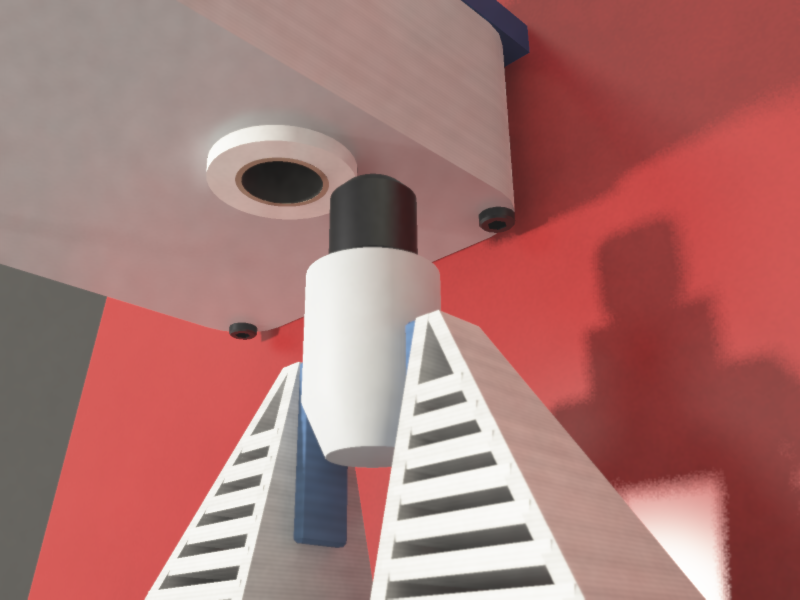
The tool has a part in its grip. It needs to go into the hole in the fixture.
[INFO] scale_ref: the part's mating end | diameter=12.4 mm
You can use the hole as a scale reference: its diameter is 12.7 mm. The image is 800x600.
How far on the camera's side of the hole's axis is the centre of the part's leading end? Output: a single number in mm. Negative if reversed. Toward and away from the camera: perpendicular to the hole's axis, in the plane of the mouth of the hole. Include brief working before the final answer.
Leading end at [373, 189], hole at [282, 183]
Gap along the axis ≈ 6.4 mm
Pushed straight in, it lands at [373, 152]
Its miss has a component of 34.8 px toward the camera
Scale that way ≈ 3.58 px/mm
Offset = 34.8 / 3.58 = 9.7 mm
Answer: 9.7
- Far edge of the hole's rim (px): [283, 203]
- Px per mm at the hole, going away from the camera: 3.4
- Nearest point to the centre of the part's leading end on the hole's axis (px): [280, 219]
